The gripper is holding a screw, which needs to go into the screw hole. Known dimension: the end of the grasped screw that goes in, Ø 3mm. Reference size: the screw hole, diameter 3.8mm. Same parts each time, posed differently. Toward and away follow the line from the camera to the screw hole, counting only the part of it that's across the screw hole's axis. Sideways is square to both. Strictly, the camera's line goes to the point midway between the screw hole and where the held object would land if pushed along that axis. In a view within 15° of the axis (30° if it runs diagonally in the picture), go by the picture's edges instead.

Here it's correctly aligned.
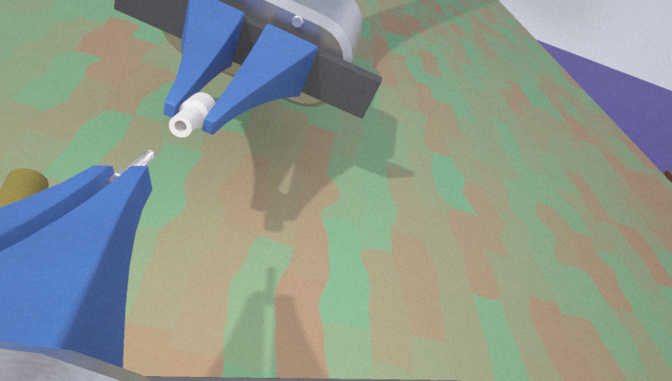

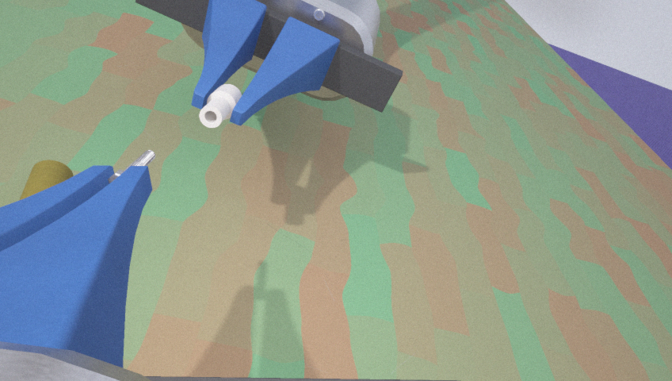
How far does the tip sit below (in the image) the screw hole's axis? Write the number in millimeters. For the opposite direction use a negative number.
+2.8

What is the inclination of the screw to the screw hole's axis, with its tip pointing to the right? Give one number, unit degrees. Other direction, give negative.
0

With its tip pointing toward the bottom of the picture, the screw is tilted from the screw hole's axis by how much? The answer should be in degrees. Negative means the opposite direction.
0
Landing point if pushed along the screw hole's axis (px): [181, 125]
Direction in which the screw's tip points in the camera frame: [0.02, -0.44, 0.90]
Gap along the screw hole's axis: 26.4 mm

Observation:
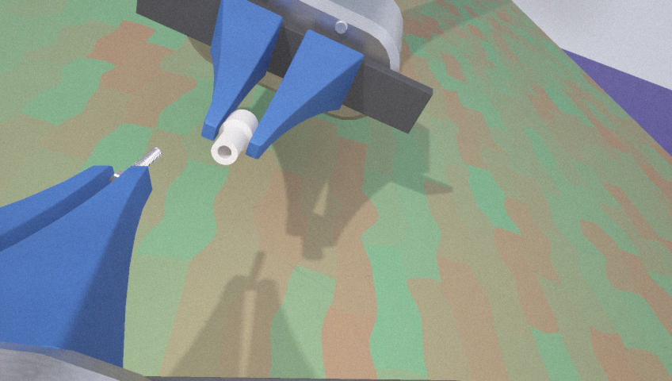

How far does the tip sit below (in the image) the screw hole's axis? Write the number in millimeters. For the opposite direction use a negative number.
-0.9

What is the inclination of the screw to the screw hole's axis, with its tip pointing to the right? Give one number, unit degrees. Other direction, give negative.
+7

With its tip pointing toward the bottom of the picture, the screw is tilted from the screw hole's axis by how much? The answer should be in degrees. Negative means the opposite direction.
-3
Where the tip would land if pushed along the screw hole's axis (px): [160, 149]
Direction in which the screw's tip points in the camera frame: [0.13, -0.48, 0.87]
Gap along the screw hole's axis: 2.3 mm

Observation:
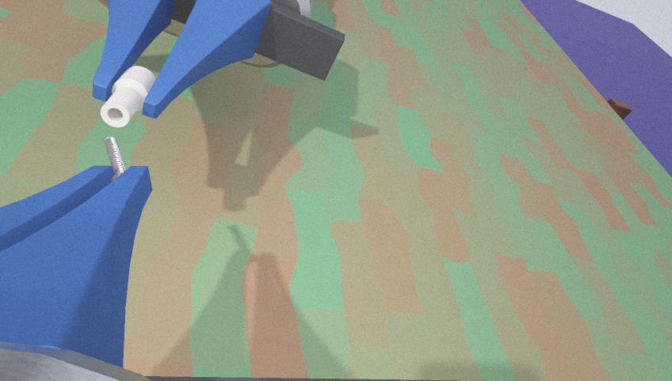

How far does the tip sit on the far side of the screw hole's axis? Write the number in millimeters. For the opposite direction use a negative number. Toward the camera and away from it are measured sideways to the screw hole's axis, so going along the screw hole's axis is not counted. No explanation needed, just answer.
+2.6

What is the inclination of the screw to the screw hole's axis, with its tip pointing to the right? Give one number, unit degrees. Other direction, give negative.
-25
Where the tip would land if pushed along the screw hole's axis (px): [119, 127]
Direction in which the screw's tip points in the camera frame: [-0.47, -0.65, 0.60]
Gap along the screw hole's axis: 7.8 mm

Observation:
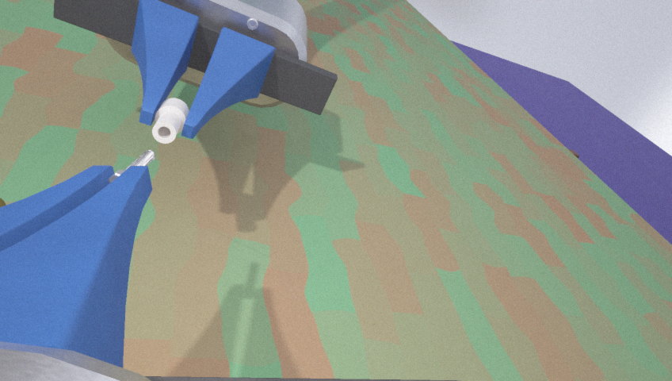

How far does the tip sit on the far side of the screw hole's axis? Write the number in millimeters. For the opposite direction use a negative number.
-1.2

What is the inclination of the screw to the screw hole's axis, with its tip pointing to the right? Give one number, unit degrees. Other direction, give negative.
+10

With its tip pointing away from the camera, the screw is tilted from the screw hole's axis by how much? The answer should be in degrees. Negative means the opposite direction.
-7
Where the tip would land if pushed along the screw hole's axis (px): [163, 128]
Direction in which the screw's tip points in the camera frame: [0.01, -0.44, 0.90]
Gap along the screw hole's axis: 23.9 mm

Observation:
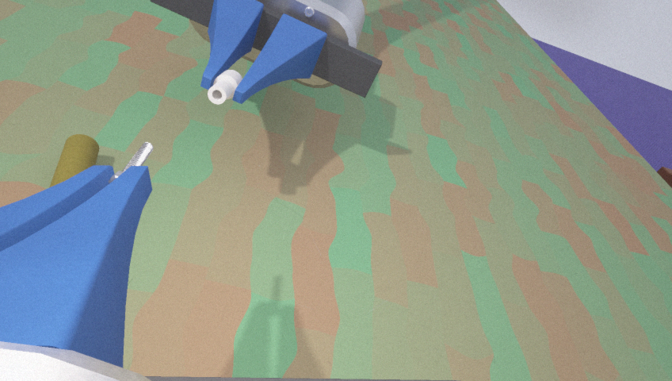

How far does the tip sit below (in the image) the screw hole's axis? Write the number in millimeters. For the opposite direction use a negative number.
-0.7

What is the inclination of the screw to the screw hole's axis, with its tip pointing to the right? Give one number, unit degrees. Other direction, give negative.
0

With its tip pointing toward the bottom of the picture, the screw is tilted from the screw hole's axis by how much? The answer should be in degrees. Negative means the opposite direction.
-9
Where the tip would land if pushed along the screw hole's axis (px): [209, 93]
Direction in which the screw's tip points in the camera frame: [0.01, -0.57, 0.82]
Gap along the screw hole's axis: 60.4 mm

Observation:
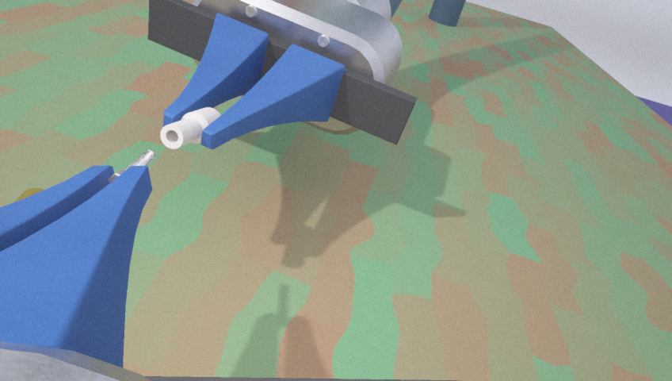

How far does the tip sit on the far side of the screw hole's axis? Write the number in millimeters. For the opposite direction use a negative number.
+1.0

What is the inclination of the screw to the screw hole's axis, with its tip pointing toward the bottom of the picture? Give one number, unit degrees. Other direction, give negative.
-10

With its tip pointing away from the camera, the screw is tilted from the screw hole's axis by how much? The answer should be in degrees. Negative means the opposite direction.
+6
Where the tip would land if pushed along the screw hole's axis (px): [172, 145]
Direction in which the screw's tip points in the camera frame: [0.01, -0.44, 0.90]
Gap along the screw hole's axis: 11.8 mm

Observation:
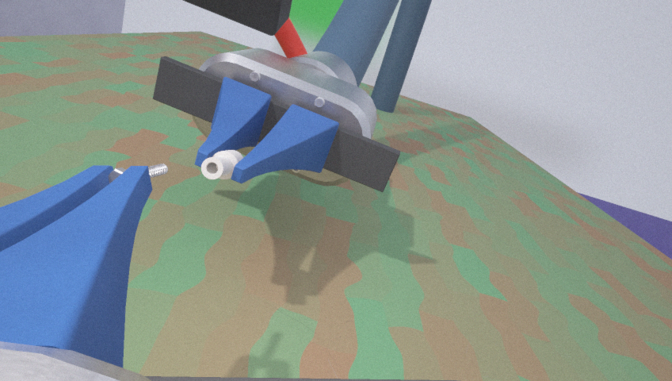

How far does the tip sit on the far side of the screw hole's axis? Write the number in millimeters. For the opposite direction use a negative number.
+5.3

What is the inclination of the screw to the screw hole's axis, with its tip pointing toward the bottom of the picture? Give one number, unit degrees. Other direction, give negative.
-1

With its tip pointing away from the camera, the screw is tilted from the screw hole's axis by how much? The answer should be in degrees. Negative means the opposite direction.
-11
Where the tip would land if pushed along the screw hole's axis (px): [194, 162]
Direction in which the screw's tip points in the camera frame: [0.21, -0.19, 0.96]
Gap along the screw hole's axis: 24.8 mm
